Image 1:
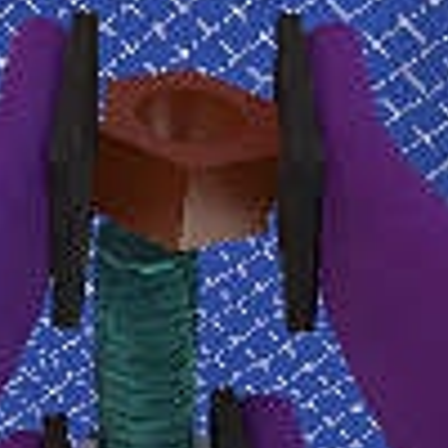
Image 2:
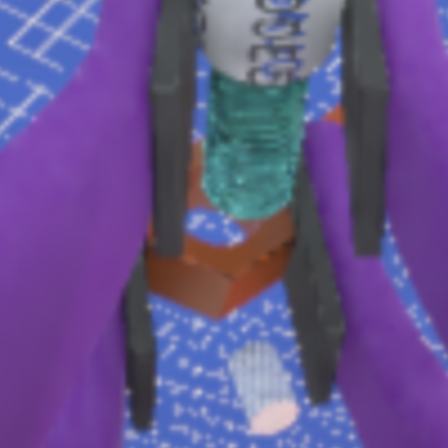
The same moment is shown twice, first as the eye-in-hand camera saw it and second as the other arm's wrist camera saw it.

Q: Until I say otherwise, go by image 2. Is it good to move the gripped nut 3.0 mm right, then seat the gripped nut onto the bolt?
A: Not yet. Swing the gripped nut's tail end 7° right and 2° to the far side, pivoting on its leading end. Then make that move, and push it straight on.
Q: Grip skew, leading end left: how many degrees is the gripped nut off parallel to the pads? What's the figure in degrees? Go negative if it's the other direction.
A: -8
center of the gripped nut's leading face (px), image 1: [178, 196]
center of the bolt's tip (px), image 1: [145, 235]
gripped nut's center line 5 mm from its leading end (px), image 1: [186, 149]
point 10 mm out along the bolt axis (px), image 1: [145, 139]
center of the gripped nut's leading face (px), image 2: [218, 203]
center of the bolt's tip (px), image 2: [248, 182]
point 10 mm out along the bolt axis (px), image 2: [242, 233]
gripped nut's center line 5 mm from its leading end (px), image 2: [210, 230]
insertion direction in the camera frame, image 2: [0.07, -0.72, -0.69]
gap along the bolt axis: 3.9 mm
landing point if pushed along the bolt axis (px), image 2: [220, 182]
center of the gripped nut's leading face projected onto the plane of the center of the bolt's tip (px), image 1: [178, 233]
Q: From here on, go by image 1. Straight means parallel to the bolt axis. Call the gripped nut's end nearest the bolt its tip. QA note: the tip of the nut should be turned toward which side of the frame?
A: Right
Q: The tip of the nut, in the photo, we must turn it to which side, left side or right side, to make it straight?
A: right
